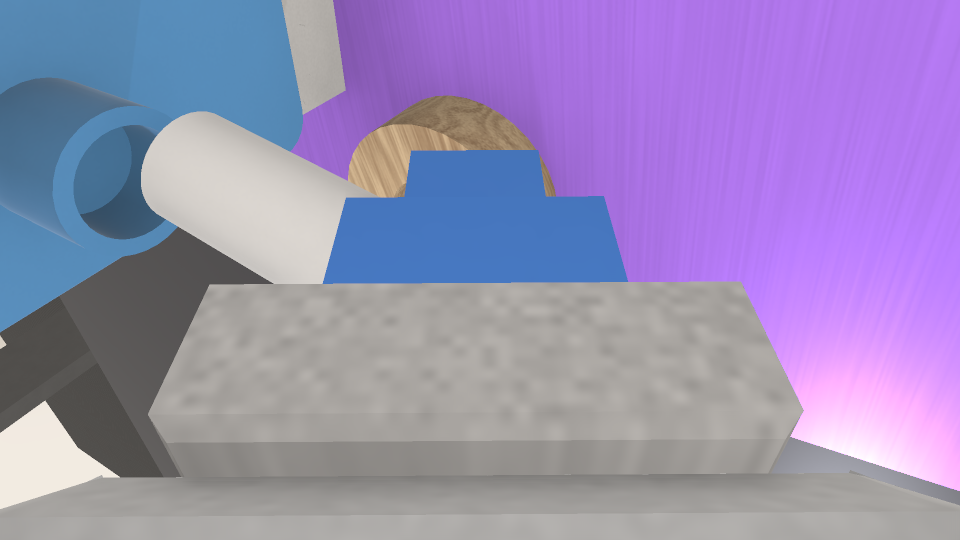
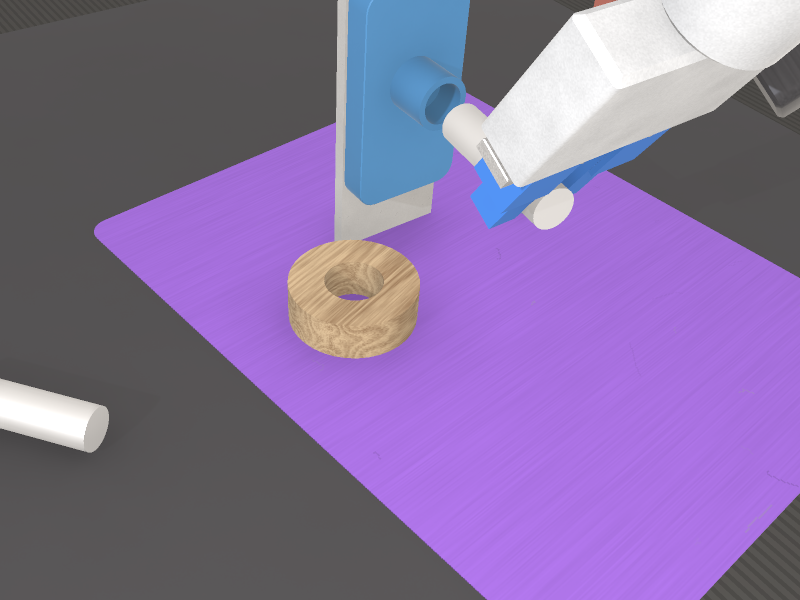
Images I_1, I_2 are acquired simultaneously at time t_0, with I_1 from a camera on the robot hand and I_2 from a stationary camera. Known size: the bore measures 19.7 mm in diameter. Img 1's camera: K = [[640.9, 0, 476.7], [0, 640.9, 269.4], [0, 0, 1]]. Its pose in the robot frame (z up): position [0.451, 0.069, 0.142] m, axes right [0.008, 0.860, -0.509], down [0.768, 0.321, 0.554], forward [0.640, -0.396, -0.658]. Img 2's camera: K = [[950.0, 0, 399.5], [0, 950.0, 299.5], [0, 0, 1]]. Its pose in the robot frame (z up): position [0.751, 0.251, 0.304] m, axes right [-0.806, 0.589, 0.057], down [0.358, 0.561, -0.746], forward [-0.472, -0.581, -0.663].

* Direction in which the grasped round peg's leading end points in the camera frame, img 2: [-0.47, -0.59, 0.65]
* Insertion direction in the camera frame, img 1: [-0.86, -0.33, 0.39]
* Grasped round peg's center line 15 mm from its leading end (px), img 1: (260, 204)
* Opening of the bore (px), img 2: (442, 104)

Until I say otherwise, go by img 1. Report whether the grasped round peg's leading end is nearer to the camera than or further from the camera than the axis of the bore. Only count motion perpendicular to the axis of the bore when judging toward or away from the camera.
Further

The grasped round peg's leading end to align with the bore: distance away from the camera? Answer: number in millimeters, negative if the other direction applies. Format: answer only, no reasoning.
-1.4
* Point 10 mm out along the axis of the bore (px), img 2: (456, 114)
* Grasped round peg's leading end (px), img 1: (192, 166)
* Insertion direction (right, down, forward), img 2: [-0.58, -0.56, 0.58]
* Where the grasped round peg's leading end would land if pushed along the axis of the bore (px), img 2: (447, 113)

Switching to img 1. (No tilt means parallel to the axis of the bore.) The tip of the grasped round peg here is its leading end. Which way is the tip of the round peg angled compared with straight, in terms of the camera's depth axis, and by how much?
Toward the camera, 5°
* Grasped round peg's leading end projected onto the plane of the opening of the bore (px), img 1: (153, 152)

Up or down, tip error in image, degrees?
Up 6°

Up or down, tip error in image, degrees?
Up 6°
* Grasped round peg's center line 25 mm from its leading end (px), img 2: (491, 151)
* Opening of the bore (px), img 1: (132, 183)
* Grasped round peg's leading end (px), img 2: (461, 123)

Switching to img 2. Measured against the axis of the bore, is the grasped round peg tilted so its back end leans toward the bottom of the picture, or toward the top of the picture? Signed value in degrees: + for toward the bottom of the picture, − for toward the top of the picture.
5

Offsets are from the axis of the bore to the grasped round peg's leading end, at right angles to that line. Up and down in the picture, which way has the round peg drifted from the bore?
Down

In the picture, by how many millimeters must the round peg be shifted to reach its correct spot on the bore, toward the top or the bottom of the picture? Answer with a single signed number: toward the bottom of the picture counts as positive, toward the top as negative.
-2.0 mm
